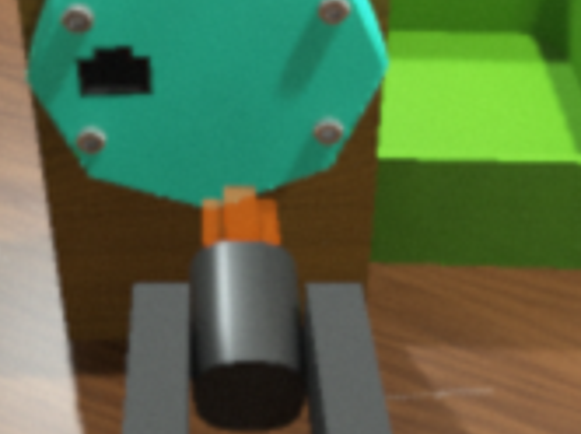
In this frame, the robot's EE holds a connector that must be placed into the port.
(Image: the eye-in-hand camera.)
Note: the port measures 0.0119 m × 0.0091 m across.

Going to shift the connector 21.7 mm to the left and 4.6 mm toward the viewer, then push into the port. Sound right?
No. Swing the connector's tail end 4° away from the viewer, pivoting on its tip. Then make that move, and slide it straight in.

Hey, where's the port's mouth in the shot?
(114, 76)

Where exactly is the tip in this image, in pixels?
(238, 214)

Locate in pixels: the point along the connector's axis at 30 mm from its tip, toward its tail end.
(246, 349)

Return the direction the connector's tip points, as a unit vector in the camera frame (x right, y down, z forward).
[0.00, -0.48, 0.88]

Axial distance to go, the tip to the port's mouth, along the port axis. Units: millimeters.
33.3 mm

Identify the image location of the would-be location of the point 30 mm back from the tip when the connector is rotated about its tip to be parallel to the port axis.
(250, 359)

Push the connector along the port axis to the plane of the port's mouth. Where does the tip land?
(229, 96)
